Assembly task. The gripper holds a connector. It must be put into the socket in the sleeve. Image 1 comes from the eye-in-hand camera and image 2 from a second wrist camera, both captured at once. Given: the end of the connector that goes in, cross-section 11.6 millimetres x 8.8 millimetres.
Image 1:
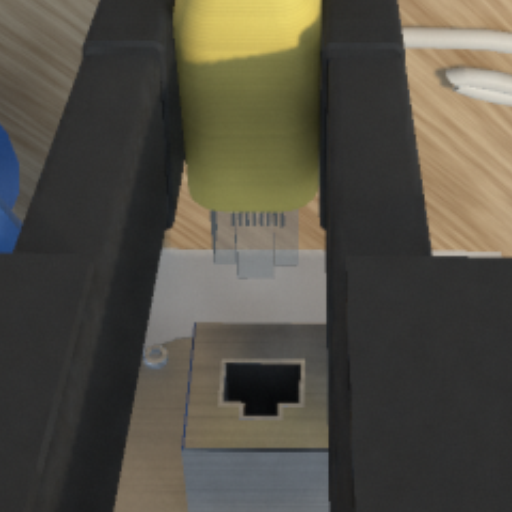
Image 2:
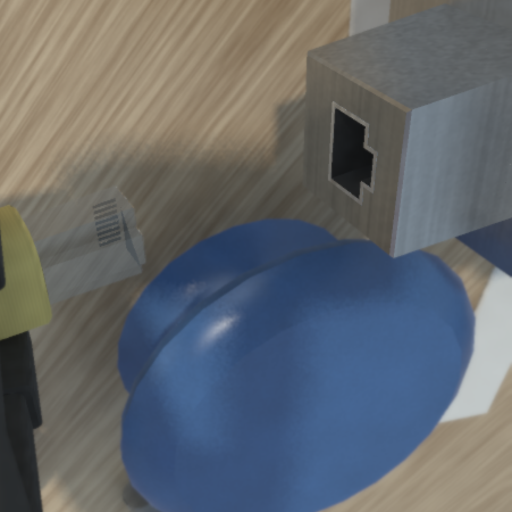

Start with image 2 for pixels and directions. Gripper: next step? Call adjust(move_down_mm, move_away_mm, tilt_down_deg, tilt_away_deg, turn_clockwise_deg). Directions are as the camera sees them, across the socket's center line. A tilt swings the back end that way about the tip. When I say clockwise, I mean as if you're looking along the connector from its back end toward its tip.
adjust(-0.1, -0.1, 0, 0, 0)
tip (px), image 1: (257, 247)
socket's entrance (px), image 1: (262, 382)
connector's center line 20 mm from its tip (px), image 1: (253, 147)
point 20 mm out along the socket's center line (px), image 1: (259, 305)
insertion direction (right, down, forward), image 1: [-0.01, 0.78, 0.62]
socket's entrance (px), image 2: (347, 153)
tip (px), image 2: (130, 229)
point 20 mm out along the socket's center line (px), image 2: (216, 198)
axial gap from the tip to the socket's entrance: 33.3 mm
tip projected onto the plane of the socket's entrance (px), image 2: (347, 154)
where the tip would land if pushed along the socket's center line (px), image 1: (261, 382)
